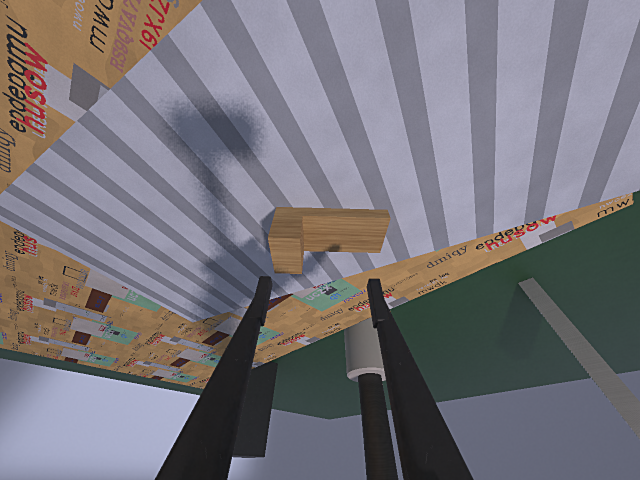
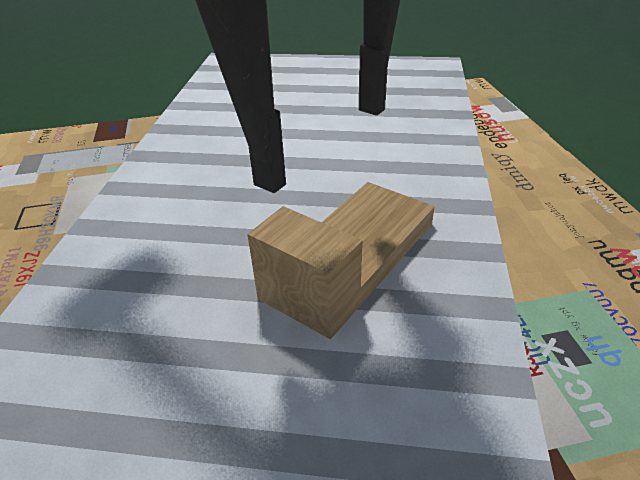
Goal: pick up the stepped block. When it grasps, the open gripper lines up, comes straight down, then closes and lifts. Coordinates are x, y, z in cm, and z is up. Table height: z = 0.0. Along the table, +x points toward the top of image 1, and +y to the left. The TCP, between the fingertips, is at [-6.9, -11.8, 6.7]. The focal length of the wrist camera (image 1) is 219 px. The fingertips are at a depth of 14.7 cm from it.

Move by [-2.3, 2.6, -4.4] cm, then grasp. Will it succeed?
Yes.

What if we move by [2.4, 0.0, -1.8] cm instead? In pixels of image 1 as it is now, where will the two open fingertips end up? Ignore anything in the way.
[271, 236] and [368, 238]

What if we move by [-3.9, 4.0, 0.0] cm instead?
[228, 309] and [309, 311]

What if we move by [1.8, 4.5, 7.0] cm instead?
[115, 400] and [281, 403]

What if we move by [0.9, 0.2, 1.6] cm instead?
[261, 294] and [370, 296]
